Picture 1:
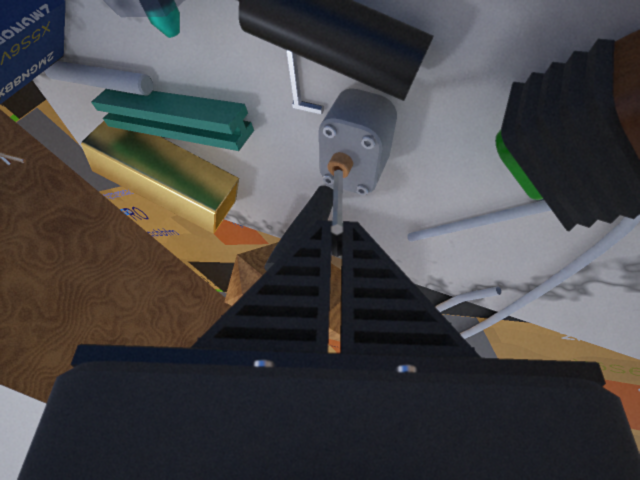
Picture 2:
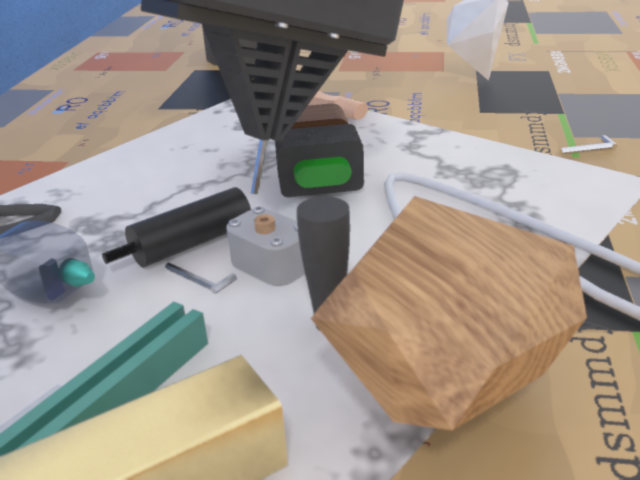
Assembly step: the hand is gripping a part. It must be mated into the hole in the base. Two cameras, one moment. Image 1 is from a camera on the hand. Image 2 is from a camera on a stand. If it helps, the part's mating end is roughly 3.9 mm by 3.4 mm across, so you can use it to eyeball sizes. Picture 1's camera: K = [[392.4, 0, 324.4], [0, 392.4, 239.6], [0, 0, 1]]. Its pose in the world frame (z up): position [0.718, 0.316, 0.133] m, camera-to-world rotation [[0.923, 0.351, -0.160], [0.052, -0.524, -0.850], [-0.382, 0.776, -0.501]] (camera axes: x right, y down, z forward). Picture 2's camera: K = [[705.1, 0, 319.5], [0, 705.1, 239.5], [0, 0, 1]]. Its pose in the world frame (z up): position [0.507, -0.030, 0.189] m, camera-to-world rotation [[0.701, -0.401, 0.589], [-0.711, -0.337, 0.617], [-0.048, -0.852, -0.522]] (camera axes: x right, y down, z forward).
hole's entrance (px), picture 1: (337, 170)
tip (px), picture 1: (338, 172)
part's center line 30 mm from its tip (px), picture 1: (337, 239)
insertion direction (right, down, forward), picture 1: [0.38, -0.78, 0.50]
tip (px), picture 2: (254, 193)
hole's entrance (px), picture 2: (264, 218)
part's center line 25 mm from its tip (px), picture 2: (263, 141)
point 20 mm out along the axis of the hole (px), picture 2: (260, 180)
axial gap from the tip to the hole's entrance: 8.9 mm
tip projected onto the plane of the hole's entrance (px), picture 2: (256, 210)
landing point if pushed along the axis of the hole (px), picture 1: (346, 157)
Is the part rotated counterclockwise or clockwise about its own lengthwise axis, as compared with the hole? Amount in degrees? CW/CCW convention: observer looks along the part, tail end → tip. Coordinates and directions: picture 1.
Unclear from this view: somewhere between 28.0° clockwise and 11.0° counterclockwise. I'd look again from closer, or from another side.
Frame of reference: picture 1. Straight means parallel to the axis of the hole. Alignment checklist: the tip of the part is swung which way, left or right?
left
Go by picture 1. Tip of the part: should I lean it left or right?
Right.
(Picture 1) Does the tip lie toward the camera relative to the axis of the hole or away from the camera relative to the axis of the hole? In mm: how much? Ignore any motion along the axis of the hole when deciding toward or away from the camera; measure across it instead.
toward, 9.7 mm
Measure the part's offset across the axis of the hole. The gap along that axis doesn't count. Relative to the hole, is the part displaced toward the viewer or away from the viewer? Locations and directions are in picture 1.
Toward the viewer
